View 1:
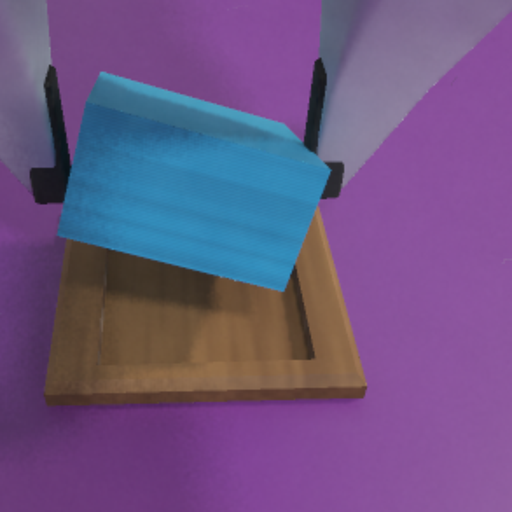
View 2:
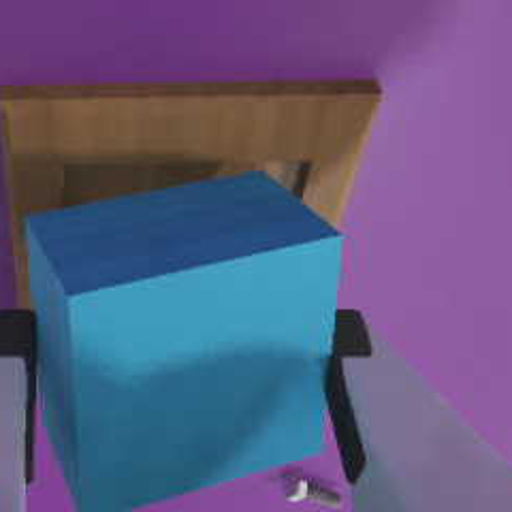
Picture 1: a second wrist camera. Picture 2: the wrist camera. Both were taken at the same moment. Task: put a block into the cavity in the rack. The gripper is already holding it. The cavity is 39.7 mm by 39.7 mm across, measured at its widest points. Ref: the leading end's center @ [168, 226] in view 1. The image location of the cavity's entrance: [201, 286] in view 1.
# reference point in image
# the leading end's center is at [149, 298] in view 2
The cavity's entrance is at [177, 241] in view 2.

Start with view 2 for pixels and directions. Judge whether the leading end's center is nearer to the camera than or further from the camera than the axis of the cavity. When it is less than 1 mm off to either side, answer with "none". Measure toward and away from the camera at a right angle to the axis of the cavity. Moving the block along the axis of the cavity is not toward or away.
nearer
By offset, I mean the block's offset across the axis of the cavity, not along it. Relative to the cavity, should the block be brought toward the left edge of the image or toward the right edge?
It should be brought toward the right edge.
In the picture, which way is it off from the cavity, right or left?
left
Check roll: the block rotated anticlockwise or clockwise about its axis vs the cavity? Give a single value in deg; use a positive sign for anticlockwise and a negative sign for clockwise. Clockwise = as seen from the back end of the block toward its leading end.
-1
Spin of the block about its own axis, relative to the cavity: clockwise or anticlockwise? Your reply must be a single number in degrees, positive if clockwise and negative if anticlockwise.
+1
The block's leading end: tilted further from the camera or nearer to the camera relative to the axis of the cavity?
further
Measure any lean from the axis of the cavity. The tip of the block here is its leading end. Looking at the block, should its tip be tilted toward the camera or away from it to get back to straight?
toward
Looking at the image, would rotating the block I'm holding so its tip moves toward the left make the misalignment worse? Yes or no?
Yes
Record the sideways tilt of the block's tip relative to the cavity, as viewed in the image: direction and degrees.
Left, 20°
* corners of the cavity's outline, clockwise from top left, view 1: [108, 226], [286, 221], [315, 359], [97, 365]
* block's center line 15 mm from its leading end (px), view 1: [191, 149]
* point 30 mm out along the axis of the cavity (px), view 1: [202, 159]
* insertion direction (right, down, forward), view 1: [0.04, 0.69, 0.73]
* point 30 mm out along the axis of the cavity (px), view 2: [197, 400]
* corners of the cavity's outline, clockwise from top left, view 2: [61, 164], [312, 160], [273, 304], [66, 307]
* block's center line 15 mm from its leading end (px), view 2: [189, 355]
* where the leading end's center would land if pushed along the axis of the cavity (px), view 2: [143, 232]
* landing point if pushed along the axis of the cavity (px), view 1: [170, 278]
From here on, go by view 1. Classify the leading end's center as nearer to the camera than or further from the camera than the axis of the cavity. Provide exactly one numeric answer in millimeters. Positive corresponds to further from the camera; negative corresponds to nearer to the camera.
+2
